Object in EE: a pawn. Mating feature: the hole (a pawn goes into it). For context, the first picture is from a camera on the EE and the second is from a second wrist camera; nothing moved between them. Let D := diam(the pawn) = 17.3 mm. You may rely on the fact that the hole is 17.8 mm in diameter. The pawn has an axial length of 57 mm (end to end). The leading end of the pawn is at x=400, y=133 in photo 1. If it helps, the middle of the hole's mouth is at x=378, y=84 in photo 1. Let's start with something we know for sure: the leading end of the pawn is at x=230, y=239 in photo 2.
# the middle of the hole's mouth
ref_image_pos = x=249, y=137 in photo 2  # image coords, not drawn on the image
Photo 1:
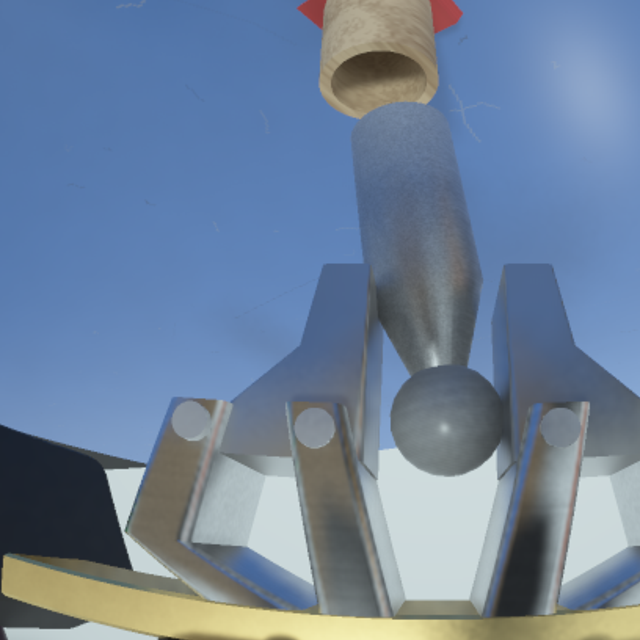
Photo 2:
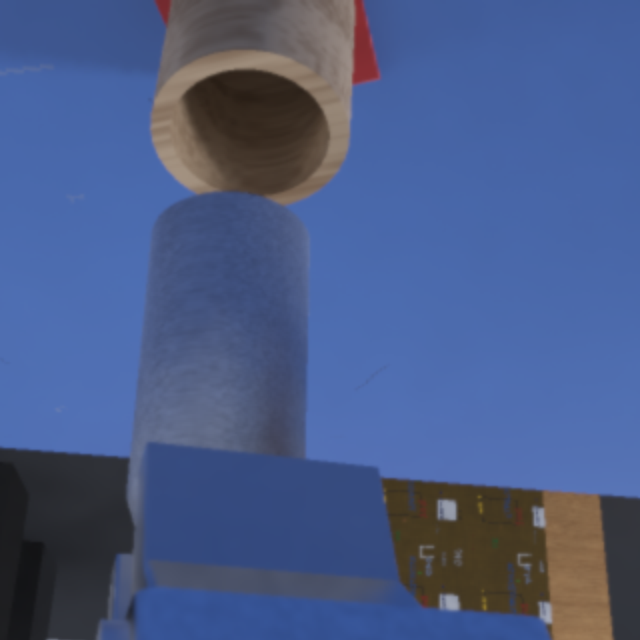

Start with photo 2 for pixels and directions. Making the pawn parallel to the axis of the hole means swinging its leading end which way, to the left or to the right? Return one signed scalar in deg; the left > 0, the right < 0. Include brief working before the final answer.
Leading end at x=230, y=239
20 mm back along its center line: x=221, y=407
If it were straight, that would be at x=212, y=397
The difference has a component of 9.6 px to the right
At about 9.99 px/mm, that's 9.6 / 9.99 = 1.0 mm
Its rear end leans asin(1.0 / 20) = 3° that way, so its leading end points to the left
So: -3

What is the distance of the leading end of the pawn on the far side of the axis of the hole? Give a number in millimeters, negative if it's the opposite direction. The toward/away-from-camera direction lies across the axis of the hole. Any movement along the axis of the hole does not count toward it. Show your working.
Photo 2: leading end at x=230, y=239, hole at x=249, y=137
Photo 1: leading end at x=400, y=133, hole at x=378, y=84
Let g be the gap along the axis, d the offset away from photo 2's camera, and s the offset to the right in photo 2
s ≈ -0.8 mm
In photo 2 it looks 10.4 mm out along the axis: 0.68 g + 0.73 d = 10.4
In photo 1 it looks 3.5 mm across the axis (right is positive): 0.98 d - 0.21 s = 3.5
Solving: g = 11.6 mm, d = 3.4 mm
So: 3.4

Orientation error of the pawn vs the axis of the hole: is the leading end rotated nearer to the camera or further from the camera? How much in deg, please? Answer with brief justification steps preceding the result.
Leading end at x=230, y=239
20 mm back along its center line: x=221, y=407
If it were straight, that would be at x=212, y=397
The difference has a component of 9.1 px further from the camera
At about 5.0 px/mm, that's 9.1 / 5.0 = 1.8 mm
Its rear end leans asin(1.8 / 20) = 5° that way, so its leading end points nearer to the camera
So: 5° nearer
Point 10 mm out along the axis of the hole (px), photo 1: x=379, y=126
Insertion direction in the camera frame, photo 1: [-0.07, -0.91, 0.40]
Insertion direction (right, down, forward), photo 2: [0.09, -0.90, 0.42]
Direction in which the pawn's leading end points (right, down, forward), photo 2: [0.05, -0.94, 0.33]
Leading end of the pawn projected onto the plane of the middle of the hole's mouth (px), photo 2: x=239, y=159
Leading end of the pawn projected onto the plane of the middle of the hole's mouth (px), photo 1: x=397, y=83
